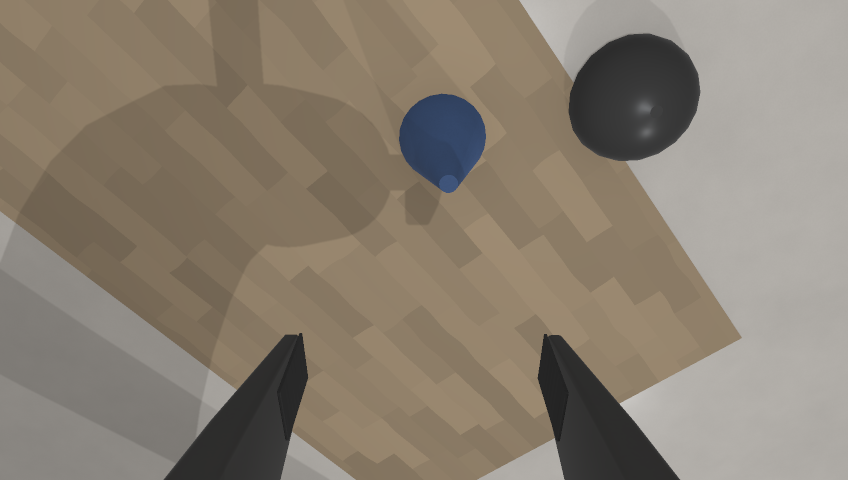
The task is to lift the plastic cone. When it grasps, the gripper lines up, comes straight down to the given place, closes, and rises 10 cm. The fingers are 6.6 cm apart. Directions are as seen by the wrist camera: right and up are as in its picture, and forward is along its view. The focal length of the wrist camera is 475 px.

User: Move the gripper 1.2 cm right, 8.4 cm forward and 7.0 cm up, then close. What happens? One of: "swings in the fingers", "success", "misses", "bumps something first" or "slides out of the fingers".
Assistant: success

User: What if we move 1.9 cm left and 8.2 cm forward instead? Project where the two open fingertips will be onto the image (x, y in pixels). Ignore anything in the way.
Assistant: (307, 311) and (453, 312)

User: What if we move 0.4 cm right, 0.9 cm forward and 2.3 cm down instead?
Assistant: (325, 424) and (545, 424)

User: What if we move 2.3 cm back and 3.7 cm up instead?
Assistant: (280, 221) and (564, 222)

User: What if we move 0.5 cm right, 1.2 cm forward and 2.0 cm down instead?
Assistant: (329, 413) and (545, 413)

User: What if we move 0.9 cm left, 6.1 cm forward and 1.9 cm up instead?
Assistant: (320, 271) and (481, 272)

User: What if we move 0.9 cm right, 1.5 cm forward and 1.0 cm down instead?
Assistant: (346, 374) and (557, 375)

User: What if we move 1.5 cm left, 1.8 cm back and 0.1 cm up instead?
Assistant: (226, 368) and (497, 369)

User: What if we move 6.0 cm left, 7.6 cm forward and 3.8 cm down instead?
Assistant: (211, 400) and (361, 401)
